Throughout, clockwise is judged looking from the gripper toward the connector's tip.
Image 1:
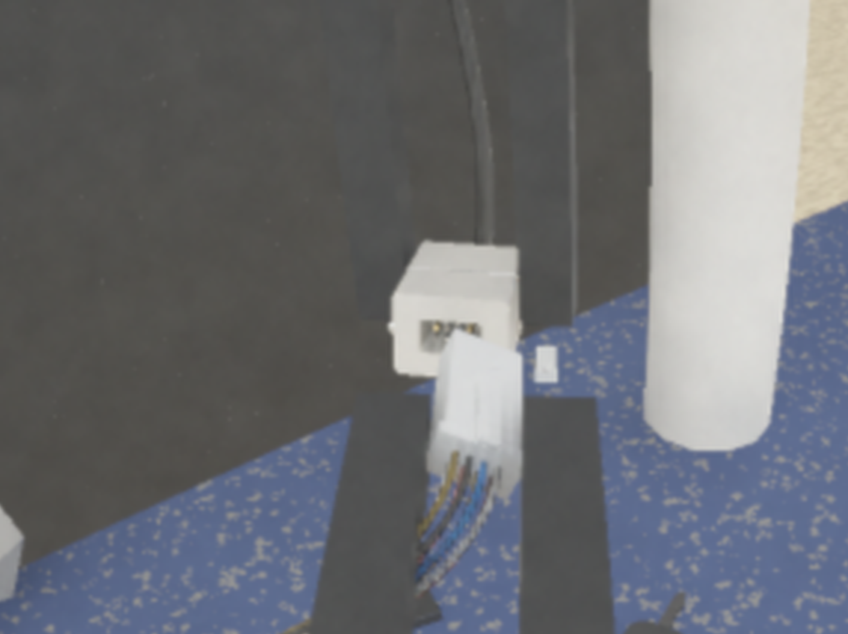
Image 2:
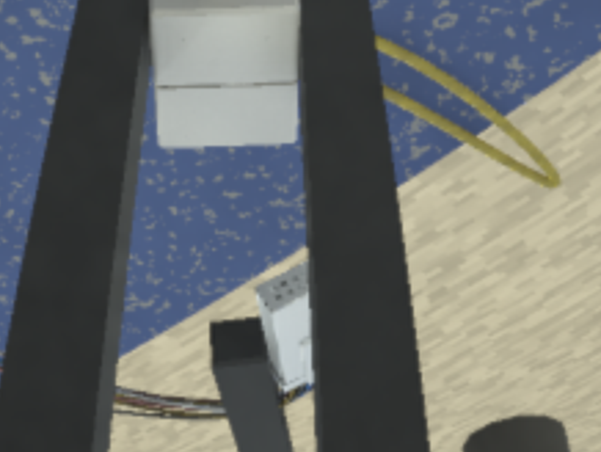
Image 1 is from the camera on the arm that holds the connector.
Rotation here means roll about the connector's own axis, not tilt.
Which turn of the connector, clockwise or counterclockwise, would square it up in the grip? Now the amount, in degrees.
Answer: Counterclockwise, 24°
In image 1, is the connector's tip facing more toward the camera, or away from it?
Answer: Away
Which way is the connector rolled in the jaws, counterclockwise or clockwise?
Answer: Clockwise
